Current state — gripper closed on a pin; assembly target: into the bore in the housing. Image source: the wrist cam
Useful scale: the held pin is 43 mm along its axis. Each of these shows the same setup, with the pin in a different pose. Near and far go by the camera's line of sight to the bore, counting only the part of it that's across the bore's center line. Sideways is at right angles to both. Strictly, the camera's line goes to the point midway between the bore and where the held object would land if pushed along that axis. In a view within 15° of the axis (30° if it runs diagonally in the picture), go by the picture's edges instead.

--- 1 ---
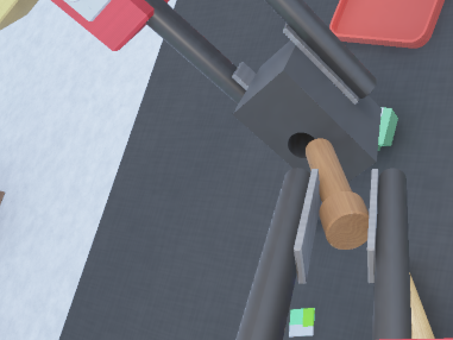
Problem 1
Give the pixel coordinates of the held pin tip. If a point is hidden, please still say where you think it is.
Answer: [319, 150]
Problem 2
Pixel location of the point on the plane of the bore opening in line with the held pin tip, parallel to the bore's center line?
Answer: [320, 146]

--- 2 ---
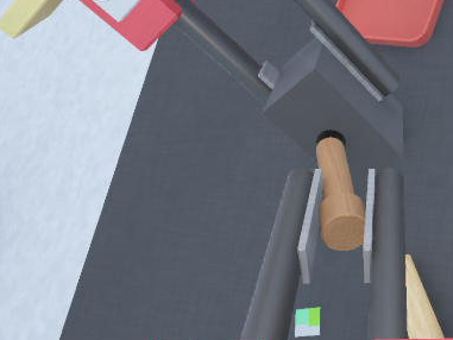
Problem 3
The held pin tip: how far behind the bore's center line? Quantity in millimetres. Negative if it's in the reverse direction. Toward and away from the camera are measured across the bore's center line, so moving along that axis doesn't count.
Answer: +0.2
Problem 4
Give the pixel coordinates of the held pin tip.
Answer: [330, 149]
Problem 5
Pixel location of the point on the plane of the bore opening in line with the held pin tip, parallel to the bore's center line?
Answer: [331, 143]

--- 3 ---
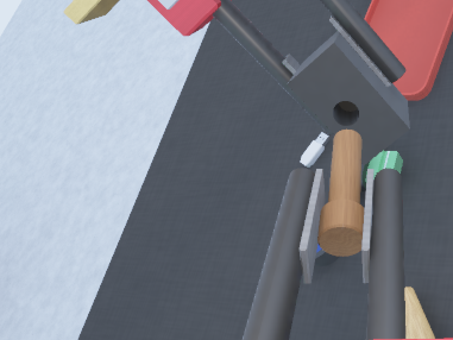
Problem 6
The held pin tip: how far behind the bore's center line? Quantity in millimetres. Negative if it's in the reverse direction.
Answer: -1.1
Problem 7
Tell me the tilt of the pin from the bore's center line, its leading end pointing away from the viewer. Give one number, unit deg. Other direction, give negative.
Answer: -17
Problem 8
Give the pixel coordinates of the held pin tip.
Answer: [347, 140]
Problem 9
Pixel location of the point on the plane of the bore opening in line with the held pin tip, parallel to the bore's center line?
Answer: [354, 112]
